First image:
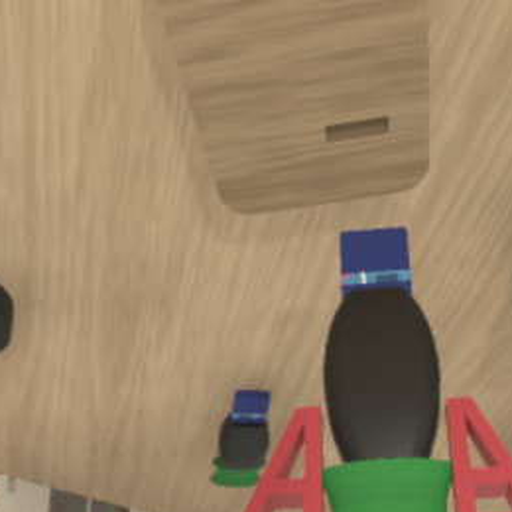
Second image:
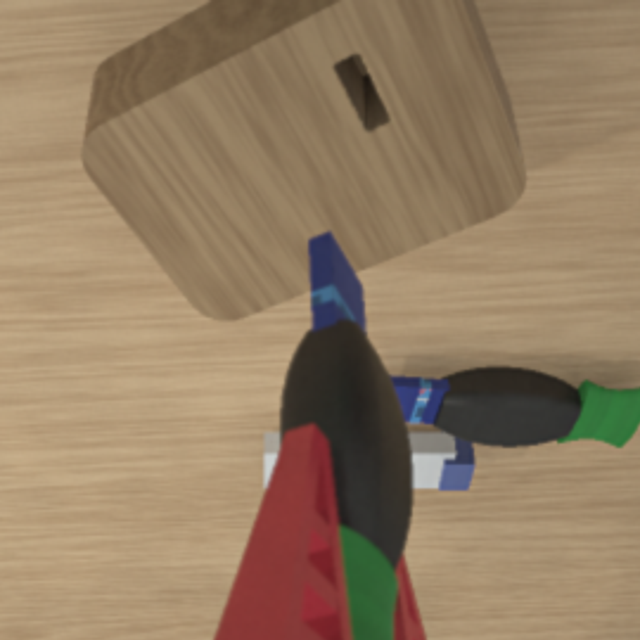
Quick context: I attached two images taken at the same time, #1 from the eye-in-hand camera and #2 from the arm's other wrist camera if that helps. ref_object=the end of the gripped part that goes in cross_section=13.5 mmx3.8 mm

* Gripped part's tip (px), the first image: [373, 235]
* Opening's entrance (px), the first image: [357, 130]
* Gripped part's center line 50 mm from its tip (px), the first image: [385, 449]
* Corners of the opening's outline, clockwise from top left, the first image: [325, 127], [388, 116], [389, 134], [327, 144]
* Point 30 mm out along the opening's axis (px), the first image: [372, 227]
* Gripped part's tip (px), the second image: [336, 262]
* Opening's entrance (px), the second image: [363, 94]
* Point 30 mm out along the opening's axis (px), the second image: [372, 206]
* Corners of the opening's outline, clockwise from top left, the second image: [332, 65], [358, 52], [392, 122], [367, 133]
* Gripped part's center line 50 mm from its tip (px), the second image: [352, 537]
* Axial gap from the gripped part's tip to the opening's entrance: 39 mm
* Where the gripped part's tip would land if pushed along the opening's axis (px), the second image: [328, 112]
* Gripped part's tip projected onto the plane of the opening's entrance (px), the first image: [353, 105]
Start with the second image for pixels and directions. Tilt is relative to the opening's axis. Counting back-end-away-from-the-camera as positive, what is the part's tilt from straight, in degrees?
4 degrees
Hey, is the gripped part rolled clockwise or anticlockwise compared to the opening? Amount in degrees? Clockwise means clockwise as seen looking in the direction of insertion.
Clockwise, 2°
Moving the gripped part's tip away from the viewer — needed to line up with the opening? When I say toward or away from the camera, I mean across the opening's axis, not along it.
No
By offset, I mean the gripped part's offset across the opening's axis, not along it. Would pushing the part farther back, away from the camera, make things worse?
Yes
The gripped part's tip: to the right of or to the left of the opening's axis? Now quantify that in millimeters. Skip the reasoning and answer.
Left, 6 mm
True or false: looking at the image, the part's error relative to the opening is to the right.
False
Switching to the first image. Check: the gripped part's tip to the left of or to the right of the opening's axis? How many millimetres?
0 mm
